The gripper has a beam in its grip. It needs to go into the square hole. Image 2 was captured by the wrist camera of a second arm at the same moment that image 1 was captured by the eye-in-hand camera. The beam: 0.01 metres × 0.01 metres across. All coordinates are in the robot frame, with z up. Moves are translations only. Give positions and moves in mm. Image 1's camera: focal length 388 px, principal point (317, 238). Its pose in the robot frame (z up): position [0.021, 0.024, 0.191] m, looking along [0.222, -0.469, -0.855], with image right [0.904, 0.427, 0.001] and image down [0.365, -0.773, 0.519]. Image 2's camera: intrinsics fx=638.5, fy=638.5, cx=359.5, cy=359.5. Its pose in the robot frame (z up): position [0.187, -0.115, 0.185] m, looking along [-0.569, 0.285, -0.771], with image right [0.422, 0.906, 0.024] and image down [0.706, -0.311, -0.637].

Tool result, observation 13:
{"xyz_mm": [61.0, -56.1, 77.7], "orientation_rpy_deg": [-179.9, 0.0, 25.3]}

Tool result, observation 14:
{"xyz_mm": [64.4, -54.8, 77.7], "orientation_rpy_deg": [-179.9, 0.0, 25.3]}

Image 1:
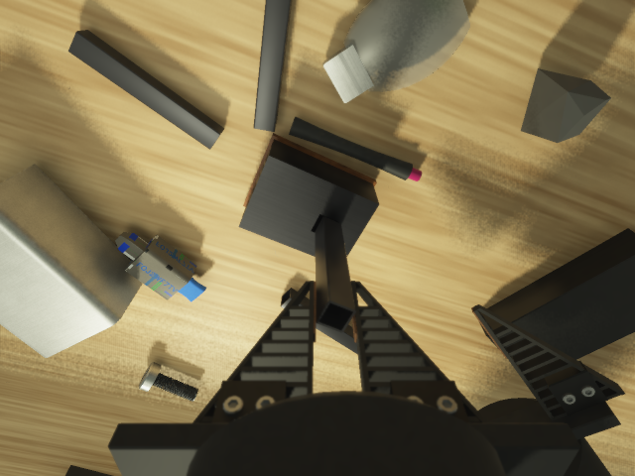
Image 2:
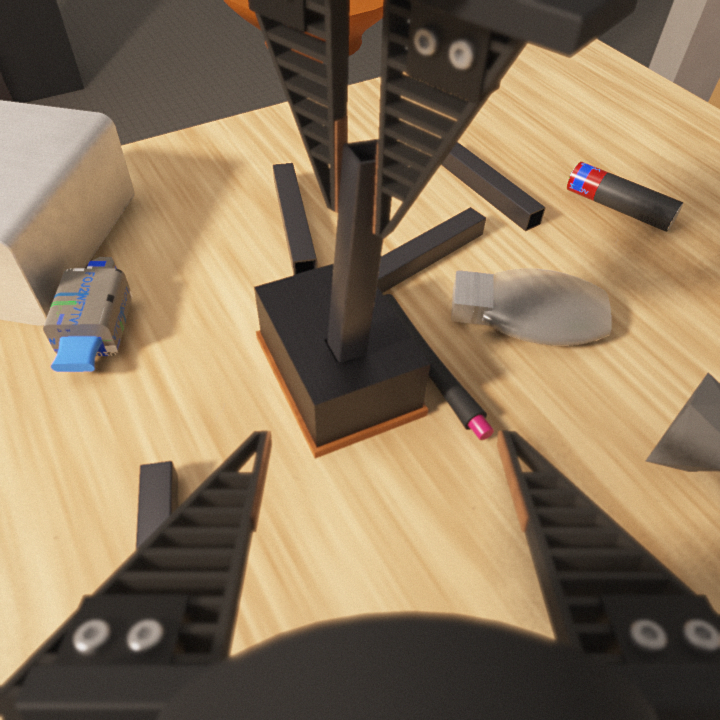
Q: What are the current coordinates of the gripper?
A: [64.4, -54.8, 77.7]

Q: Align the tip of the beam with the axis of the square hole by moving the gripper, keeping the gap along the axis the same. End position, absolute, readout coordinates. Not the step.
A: [62.7, -54.8, 77.7]
